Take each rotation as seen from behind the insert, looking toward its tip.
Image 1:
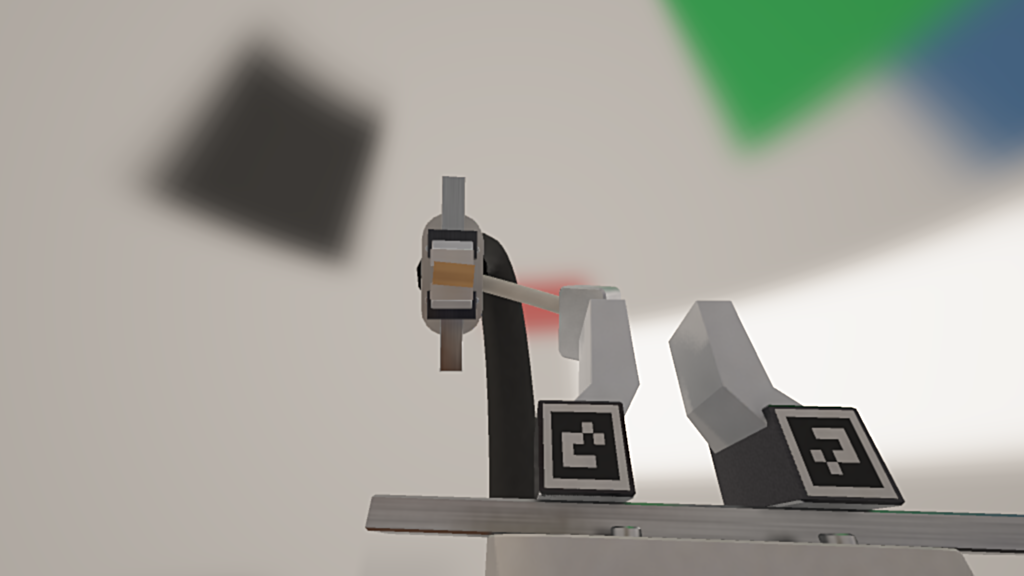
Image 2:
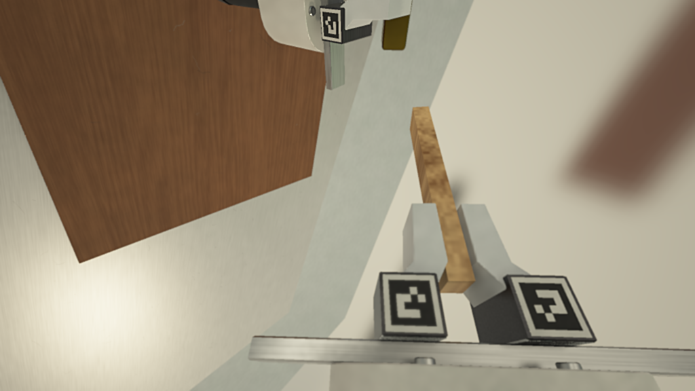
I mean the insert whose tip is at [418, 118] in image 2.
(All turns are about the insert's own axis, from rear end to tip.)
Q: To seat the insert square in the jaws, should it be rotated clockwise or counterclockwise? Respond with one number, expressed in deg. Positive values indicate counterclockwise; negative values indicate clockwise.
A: -4

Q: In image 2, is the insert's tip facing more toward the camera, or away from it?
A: away
